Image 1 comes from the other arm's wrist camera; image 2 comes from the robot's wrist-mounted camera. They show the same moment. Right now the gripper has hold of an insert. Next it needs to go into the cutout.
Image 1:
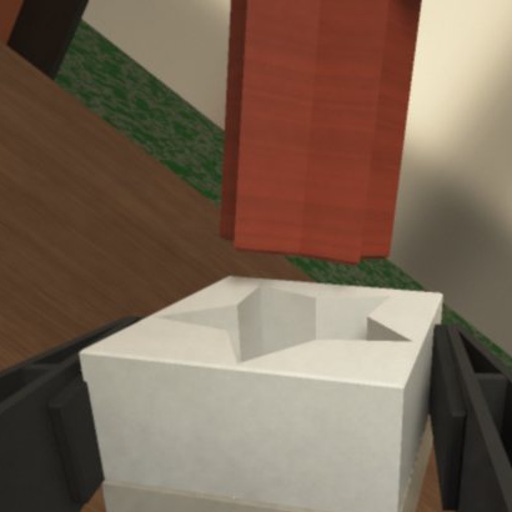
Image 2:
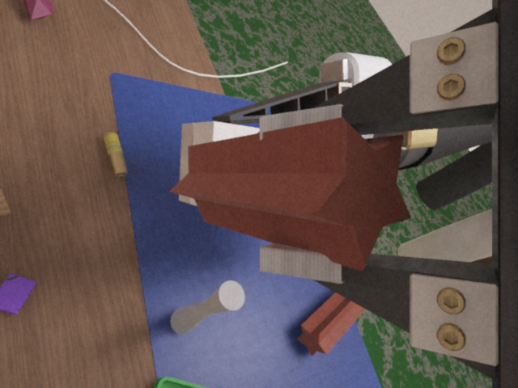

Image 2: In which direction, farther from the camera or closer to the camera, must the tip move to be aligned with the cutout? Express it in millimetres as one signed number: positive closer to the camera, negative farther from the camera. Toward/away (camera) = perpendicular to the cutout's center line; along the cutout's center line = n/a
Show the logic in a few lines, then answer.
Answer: Image 2: tip at (207, 181), cutout at (247, 167)
Image 1: tip at (303, 251), cutout at (293, 316)
Let g be the gap along the axis, d the offset away from image 2's camera, and s the offset downward in image 2
s ≈ 10.5 mm
In image 2 it looks -19.6 mm out along the axis: 0.62 g + 0.79 d - 0.04 s = -19.6
In image 1 it looks 13.8 mm out along the axis: 0.96 g - 0.26 d + 0.12 s = 13.8
Solving: g = 5.3 mm, d = -28.5 mm
Answer: -28.5

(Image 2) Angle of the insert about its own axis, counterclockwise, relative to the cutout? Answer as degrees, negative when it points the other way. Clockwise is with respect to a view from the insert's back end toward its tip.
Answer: -22

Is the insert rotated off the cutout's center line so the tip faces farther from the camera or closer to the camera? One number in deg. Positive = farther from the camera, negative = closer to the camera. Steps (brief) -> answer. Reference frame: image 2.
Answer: If it were straight, the insert would be seen about 31° from end-on
It's seen about 24° from end-on
Its back end leans 31 - 24 = 7° closer to the camera, so its tip points farther from the camera
Answer: 7

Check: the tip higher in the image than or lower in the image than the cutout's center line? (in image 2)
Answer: lower

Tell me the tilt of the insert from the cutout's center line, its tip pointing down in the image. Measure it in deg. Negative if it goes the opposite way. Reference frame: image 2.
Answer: 3

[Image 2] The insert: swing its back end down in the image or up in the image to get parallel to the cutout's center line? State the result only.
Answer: down
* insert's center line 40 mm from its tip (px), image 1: (321, 47)
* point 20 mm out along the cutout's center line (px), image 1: (290, 195)
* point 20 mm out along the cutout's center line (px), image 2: (270, 170)
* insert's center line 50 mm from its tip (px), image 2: (261, 185)
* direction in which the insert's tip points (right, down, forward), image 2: [-0.55, -0.06, 0.84]
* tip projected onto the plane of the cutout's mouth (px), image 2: (201, 180)
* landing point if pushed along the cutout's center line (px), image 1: (303, 275)

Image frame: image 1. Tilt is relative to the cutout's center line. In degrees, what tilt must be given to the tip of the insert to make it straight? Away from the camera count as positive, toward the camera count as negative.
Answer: +5°
